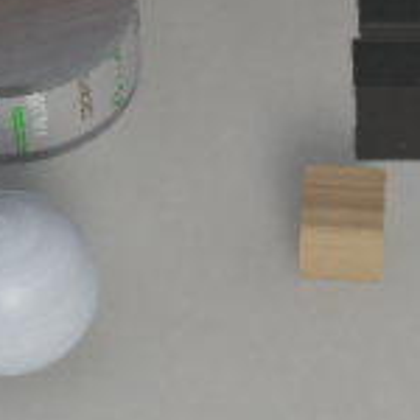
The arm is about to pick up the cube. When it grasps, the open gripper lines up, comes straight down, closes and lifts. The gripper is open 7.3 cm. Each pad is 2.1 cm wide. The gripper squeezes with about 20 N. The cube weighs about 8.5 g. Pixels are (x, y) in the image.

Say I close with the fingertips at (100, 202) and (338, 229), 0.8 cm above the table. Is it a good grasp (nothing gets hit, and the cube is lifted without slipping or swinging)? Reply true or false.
false
